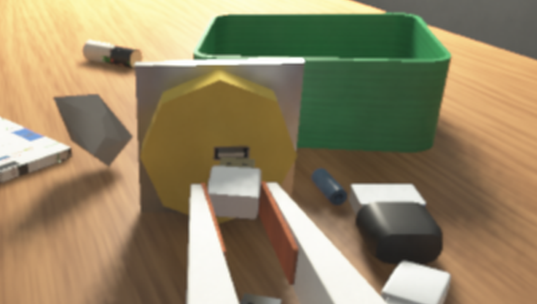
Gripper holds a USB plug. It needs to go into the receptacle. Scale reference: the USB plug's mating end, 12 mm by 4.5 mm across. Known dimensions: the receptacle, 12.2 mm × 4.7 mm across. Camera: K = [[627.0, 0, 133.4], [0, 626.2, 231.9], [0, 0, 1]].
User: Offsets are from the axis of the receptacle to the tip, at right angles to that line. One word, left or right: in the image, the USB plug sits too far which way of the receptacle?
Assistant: right

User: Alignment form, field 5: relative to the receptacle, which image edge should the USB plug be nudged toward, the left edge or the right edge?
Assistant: Left edge

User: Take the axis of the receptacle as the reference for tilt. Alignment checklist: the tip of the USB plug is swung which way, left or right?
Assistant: right

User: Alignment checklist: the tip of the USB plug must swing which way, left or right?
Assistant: left

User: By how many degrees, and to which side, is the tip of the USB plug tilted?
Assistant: 7° to the right
